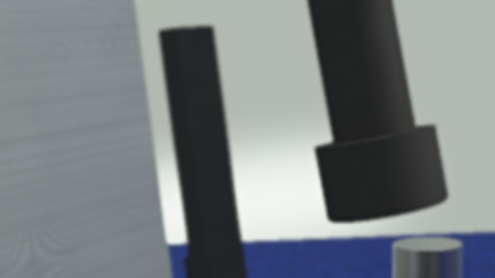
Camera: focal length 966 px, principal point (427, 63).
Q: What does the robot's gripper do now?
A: Tilt the gripped piece's tail end 10 deg right and 2 deg closer to the camera, pivoting on its leading end. Move the gripped piece 4.8 mm right and 3.9 mm closer to the camera. Then slide it straight on.
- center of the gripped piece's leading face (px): (388, 209)
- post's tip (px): (427, 243)
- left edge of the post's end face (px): (393, 243)
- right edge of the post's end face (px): (462, 243)
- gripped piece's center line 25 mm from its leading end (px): (352, 12)
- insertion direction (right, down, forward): [0.00, 1.00, 0.02]
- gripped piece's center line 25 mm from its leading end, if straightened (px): (388, 8)
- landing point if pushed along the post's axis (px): (388, 237)
